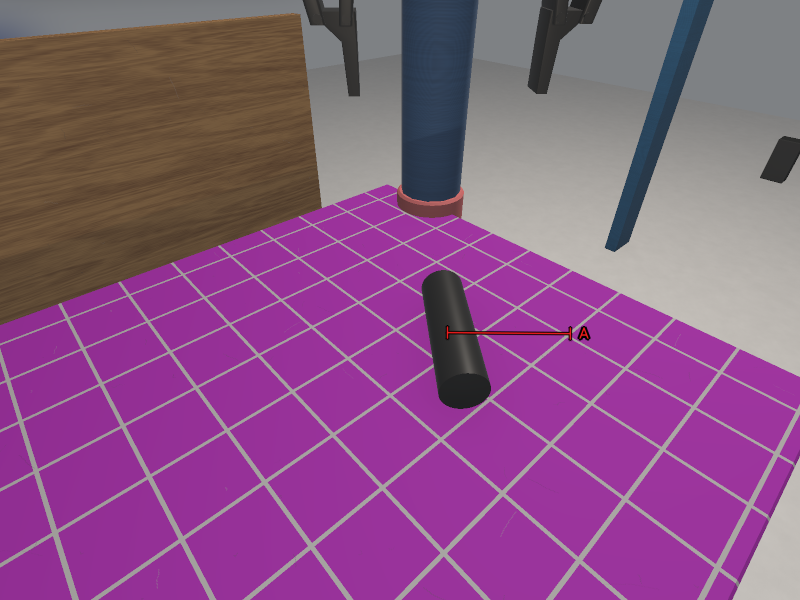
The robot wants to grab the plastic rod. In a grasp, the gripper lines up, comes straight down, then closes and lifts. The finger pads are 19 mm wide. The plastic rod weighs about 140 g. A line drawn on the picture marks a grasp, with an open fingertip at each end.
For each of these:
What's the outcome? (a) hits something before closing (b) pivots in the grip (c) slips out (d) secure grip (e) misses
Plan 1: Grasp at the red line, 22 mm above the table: a
